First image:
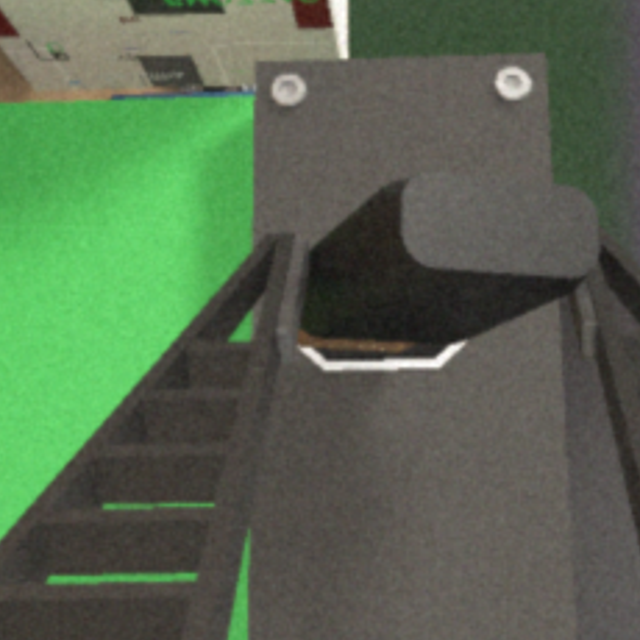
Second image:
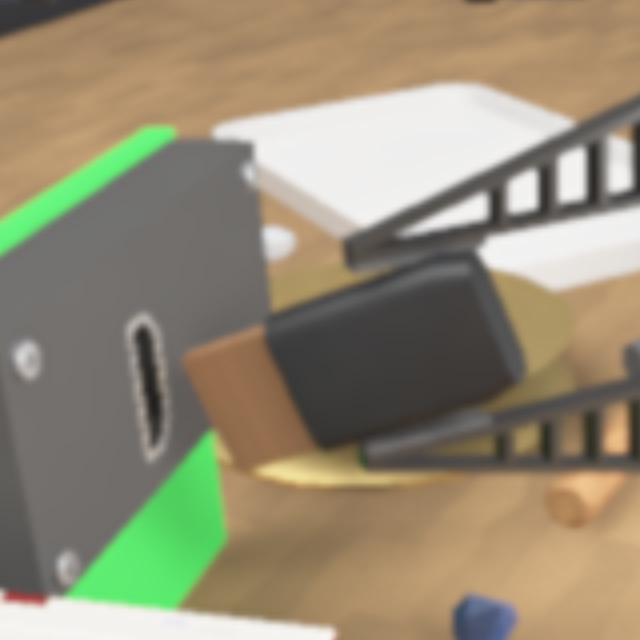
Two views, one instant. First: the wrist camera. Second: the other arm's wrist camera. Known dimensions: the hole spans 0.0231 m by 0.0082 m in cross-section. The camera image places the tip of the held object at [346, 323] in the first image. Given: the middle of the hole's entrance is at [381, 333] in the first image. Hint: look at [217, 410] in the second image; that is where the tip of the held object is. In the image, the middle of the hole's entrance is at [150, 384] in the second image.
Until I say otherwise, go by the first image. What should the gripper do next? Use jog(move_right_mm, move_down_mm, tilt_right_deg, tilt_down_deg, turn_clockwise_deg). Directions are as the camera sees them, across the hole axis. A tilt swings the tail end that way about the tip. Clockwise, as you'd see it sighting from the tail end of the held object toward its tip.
jog(4.3, -0.8, -21, 0, 0)
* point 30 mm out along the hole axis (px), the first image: [370, 286]
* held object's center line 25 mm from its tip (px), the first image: [407, 285]
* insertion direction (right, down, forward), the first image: [0.02, 0.26, 0.97]
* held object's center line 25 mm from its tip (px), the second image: [342, 368]
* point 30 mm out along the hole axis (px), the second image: [315, 395]
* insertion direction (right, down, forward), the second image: [-0.96, -0.08, 0.26]
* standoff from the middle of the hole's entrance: 12 mm
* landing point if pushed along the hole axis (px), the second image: [155, 405]
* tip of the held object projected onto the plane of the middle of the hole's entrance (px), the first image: [352, 339]
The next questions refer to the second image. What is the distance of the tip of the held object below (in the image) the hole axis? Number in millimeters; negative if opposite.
4
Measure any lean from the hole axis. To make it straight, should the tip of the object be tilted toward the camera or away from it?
The tip should be tilted 9° toward the camera.
